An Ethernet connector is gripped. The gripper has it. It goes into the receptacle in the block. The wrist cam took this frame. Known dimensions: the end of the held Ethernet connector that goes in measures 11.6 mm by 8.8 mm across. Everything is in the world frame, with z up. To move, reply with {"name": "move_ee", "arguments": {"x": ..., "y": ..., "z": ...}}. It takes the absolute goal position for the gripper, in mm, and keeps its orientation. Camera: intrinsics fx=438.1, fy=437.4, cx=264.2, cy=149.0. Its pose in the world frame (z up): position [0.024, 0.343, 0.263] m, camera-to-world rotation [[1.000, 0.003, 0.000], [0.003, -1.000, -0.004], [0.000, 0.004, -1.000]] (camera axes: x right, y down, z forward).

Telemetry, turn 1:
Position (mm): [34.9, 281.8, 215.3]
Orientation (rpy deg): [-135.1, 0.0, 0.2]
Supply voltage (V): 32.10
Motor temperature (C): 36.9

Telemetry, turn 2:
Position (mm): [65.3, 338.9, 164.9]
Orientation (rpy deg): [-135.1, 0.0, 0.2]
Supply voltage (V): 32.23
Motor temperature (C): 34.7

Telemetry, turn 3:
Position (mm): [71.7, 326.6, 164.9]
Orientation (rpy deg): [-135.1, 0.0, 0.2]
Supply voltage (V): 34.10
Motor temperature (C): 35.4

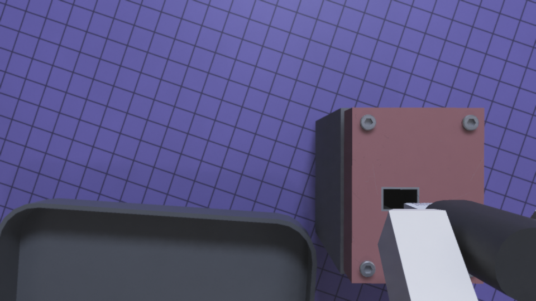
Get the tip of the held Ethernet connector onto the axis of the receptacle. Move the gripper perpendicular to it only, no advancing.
{"name": "move_ee", "arguments": {"x": 76.5, "y": 326.6, "z": 164.9}}
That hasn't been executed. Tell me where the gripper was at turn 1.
[34.9, 281.8, 215.3]
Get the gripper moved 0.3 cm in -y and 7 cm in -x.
{"name": "move_ee", "arguments": {"x": 1.7, "y": 323.6, "z": 164.9}}
